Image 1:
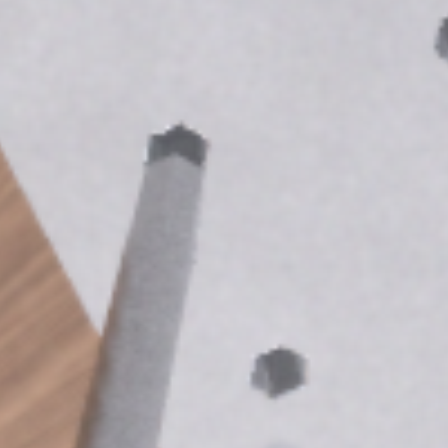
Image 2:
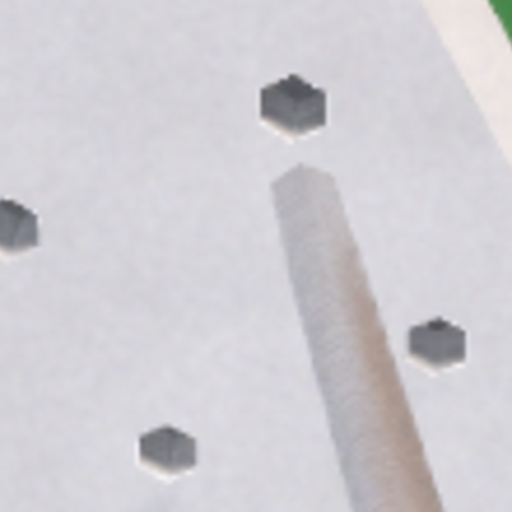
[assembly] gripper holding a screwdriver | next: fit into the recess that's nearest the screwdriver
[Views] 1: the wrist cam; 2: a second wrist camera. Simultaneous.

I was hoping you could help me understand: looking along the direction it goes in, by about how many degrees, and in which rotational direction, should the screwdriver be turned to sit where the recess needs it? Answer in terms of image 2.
7° clockwise
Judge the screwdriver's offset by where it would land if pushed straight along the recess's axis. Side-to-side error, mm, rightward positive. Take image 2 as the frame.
2 mm
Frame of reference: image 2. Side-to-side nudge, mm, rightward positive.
-2 mm
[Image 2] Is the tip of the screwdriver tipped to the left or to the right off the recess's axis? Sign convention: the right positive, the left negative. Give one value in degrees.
-12
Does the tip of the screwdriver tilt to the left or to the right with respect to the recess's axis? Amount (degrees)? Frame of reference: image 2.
12° left
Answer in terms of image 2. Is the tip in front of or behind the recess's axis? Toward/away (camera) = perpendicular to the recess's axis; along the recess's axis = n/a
Behind
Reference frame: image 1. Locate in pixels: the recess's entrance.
[177, 154]
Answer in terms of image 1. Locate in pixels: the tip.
[175, 181]
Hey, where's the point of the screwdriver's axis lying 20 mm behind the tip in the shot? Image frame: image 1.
[144, 316]
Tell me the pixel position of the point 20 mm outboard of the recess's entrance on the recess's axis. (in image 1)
[203, 282]
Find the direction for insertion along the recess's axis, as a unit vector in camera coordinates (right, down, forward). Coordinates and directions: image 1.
[-0.08, -0.56, 0.82]
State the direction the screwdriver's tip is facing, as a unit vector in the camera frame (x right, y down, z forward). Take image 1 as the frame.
[0.13, -0.55, 0.82]
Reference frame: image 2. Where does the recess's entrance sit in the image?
[293, 108]
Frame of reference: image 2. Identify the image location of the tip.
[302, 192]
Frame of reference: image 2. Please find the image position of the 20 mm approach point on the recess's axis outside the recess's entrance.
[273, 241]
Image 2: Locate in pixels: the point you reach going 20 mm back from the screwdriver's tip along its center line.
[345, 333]
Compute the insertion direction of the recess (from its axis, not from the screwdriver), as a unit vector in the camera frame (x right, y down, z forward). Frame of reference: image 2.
[-0.08, -0.56, 0.82]
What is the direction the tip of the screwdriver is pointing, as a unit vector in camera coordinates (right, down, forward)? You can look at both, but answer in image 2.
[-0.29, -0.55, 0.79]
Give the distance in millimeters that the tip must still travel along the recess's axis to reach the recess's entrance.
9 mm
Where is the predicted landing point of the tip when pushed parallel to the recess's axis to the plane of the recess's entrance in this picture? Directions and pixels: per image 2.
[310, 136]
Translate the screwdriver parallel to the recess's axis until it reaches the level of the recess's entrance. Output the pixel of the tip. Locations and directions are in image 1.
[164, 128]
